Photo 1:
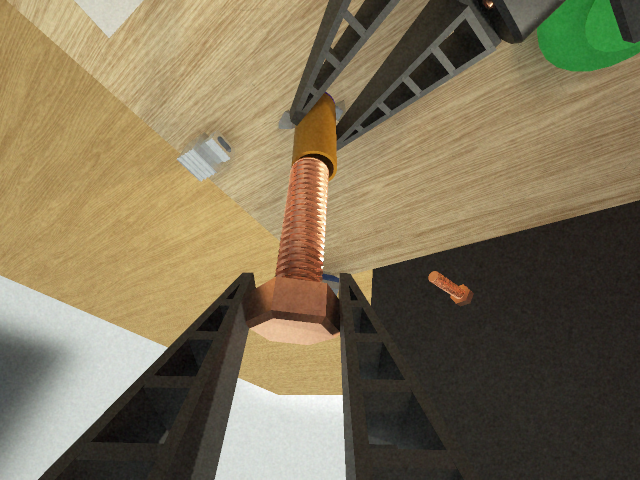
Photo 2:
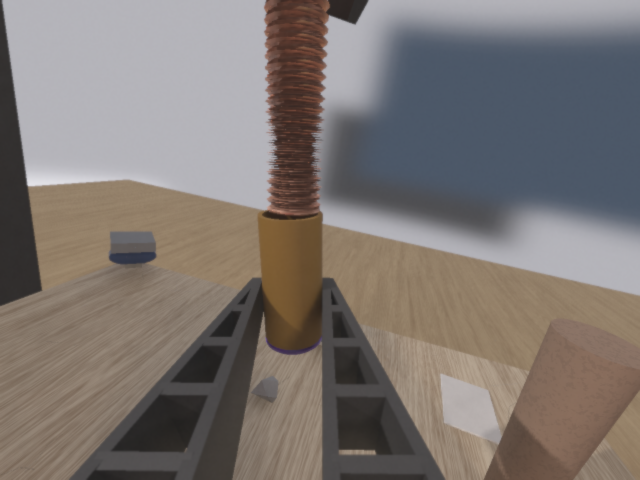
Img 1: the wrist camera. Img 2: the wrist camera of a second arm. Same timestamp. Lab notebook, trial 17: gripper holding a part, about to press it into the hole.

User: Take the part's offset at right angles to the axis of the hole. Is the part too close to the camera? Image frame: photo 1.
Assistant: No.

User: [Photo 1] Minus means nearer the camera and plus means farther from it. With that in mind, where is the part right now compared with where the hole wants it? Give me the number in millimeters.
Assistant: +1 mm

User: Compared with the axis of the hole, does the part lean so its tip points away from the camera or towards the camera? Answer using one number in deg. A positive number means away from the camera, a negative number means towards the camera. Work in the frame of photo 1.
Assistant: 1

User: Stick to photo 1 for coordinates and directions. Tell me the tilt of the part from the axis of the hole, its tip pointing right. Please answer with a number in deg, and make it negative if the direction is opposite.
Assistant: 2

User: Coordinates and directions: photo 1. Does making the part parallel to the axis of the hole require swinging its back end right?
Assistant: Yes
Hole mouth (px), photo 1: [314, 169]
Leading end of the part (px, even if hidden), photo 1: [309, 171]
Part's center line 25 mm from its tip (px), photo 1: [306, 208]
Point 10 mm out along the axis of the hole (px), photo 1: [313, 183]
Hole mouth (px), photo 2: [290, 213]
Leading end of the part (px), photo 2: [293, 210]
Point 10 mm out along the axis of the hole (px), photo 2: [289, 185]
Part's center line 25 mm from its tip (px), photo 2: [294, 138]
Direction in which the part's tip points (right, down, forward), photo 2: [-0.04, 0.95, 0.31]
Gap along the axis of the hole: 1 mm
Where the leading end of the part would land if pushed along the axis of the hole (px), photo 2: [293, 212]
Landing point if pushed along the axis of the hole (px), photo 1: [309, 170]

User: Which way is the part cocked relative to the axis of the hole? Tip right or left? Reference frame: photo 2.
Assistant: Left

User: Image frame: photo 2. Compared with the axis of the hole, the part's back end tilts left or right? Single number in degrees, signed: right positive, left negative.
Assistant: 2
